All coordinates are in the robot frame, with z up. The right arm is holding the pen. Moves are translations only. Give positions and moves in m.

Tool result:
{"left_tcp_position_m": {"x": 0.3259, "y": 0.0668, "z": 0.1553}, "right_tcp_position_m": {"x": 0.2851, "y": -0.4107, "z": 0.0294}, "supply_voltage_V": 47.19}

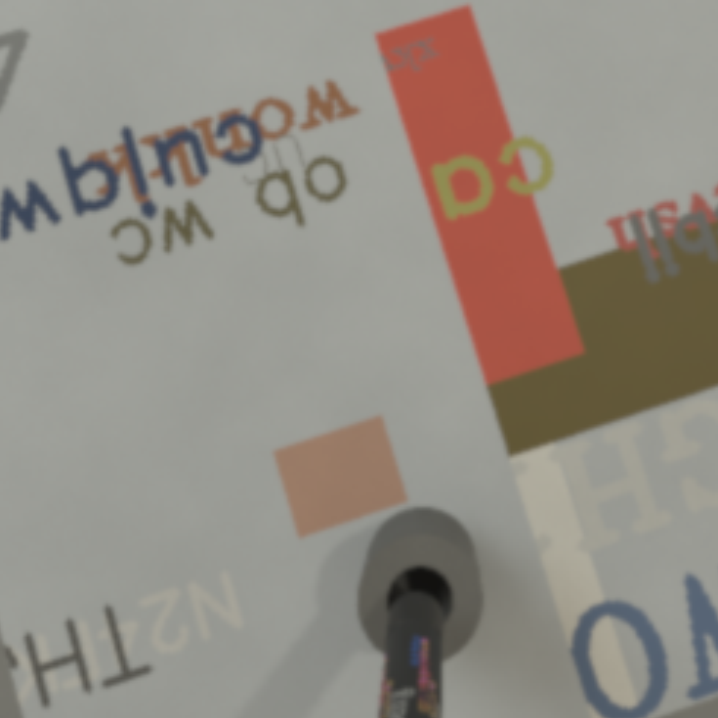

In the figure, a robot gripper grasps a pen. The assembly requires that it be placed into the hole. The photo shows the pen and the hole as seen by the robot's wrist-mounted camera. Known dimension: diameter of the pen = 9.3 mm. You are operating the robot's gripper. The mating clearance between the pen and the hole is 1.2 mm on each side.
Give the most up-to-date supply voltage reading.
47.19 V

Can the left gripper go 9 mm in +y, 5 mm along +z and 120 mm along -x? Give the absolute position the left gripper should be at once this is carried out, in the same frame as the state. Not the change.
{"x": 0.2059, "y": 0.0758, "z": 0.1603}
